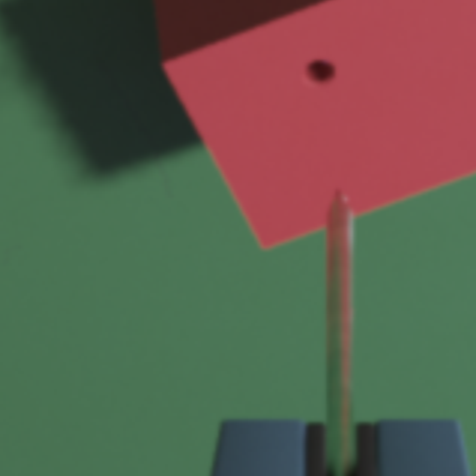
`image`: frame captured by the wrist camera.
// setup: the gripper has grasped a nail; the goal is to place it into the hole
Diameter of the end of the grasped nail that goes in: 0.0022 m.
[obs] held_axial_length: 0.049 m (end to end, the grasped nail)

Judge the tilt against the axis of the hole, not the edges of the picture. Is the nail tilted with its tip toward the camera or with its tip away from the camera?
It's tilted 2° with its tip away from the camera.
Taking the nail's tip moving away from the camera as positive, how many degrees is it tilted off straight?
2°
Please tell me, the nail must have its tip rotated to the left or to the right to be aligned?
To the left.
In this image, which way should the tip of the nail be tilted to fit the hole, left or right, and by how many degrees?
Left, 8 degrees
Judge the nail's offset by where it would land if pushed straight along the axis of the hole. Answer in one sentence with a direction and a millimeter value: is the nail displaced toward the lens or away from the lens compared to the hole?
It is displaced 3 mm away from the lens.
